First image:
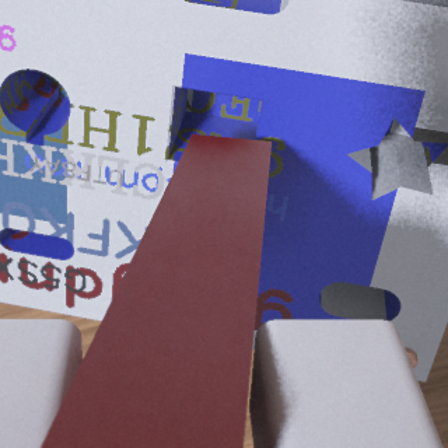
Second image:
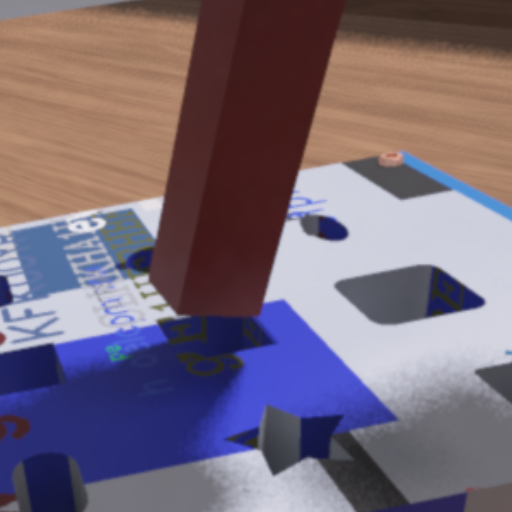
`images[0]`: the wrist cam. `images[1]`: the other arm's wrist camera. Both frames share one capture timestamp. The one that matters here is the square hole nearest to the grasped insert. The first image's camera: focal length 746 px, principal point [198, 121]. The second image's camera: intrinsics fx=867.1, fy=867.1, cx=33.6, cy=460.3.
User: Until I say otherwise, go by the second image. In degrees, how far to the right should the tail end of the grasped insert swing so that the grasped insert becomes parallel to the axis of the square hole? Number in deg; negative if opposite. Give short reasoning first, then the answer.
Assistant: Tip at [202, 298]
30 mm back along its center line: [253, 76]
If it were straight, that would be at [195, 78]
The difference has a component of 58.9 px to the right
At about 8.18 px/mm, that's 58.9 / 8.18 = 7.2 mm
Its tail end leans asin(7.2 / 30) = 14° that way, so its tip points to the left
=> -14
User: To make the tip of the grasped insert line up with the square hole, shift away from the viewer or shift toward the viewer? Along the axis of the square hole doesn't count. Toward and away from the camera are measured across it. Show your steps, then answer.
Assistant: The second image: tip at [202, 298], square hole at [213, 331]
The first image: tip at [228, 175], square hole at [213, 132]
Let g be the gap along the axis, d the offset away from the second image's camera, and s the offset to the right in the second image
s ≈ -1.5 mm
In the second image it looks 4.9 mm out along the axis: 0.89 g + 0.46 d = 4.9
In the first image it looks 4.2 mm across the axis (right is positive): -0.98 d + 0.18 s = 4.2
Solving: g = 7.9 mm, d = -4.6 mm
=> Away
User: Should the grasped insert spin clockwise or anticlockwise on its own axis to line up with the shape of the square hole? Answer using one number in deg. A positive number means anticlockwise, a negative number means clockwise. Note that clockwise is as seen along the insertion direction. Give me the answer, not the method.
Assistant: -4
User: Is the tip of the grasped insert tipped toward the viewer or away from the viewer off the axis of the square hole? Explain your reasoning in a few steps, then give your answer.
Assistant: If it were straight, the grasped insert would be seen about 65° from end-on
It's seen about 69° from end-on
Its tail end leans 69 - 65 = 4° away from the viewer, so its tip points toward the viewer
=> Toward
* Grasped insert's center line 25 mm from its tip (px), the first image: [212, 237]
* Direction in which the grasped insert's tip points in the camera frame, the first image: [0.12, -0.25, 0.96]
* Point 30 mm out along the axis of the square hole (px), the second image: [208, 131]
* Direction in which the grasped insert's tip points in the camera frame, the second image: [-0.11, 0.83, 0.54]
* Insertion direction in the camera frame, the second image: [0.14, 0.81, 0.57]
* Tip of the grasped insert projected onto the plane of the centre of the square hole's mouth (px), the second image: [203, 346]
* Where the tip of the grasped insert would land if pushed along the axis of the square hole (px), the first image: [234, 150]
